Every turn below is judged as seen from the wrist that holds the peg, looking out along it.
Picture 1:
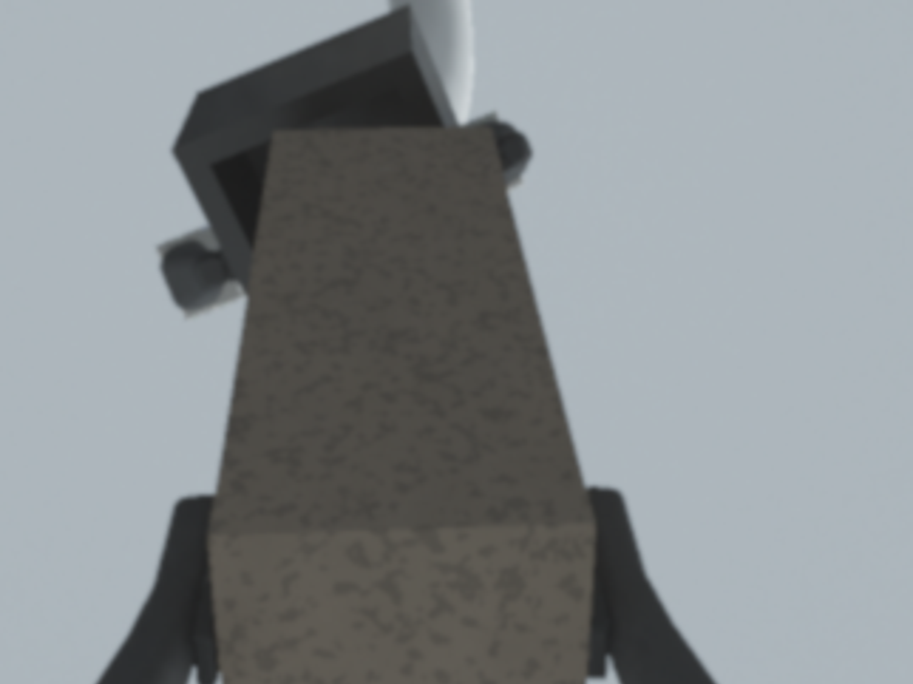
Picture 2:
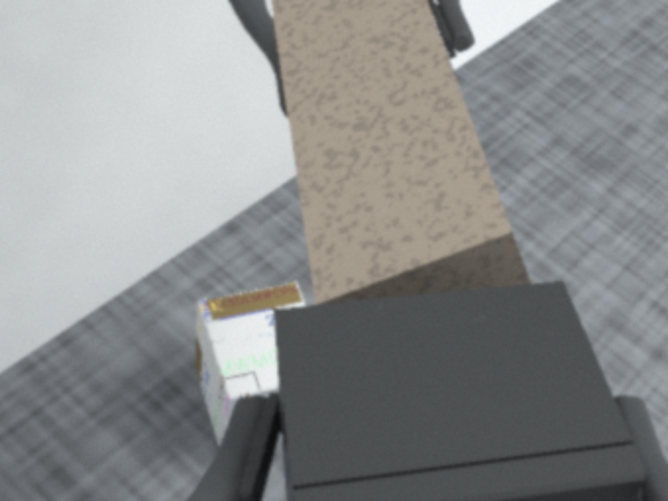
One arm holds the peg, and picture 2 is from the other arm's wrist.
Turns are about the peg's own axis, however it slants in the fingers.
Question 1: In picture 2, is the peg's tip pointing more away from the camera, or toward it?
toward
